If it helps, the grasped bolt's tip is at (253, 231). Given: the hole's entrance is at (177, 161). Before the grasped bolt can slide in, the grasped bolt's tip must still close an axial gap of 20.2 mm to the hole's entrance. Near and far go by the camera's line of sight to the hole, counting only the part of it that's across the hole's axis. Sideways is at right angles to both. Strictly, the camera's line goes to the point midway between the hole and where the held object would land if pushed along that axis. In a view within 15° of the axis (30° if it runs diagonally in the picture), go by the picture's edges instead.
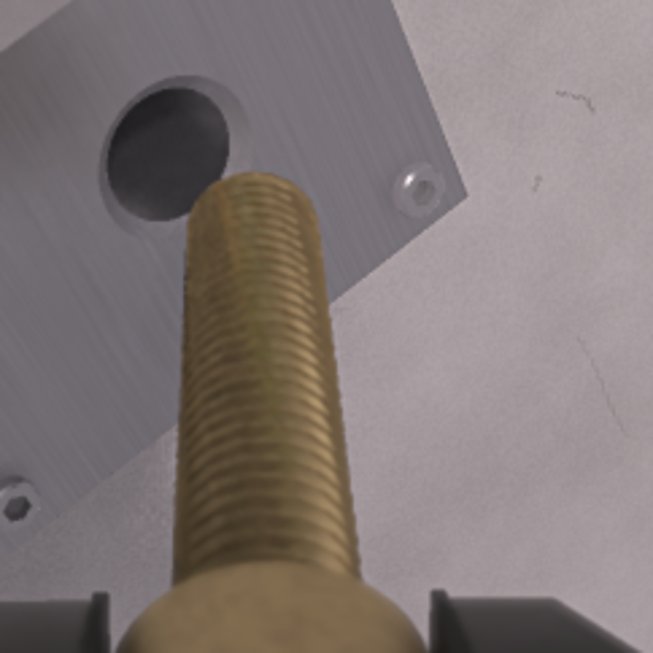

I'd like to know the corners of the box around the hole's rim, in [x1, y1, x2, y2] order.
[115, 92, 238, 227]
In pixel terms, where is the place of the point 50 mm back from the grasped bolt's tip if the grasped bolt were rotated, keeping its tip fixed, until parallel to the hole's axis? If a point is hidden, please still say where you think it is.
(633, 499)
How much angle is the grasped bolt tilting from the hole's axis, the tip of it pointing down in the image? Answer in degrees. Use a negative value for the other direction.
-19
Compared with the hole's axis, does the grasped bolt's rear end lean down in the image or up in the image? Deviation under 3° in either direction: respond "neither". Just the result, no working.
Down
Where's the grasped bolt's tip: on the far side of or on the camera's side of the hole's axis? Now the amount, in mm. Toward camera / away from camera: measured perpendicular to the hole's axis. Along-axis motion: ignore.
Camera's side, 3.2 mm
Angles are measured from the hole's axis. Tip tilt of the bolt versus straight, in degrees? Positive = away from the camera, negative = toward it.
+23°
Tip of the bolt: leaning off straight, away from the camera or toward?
Away
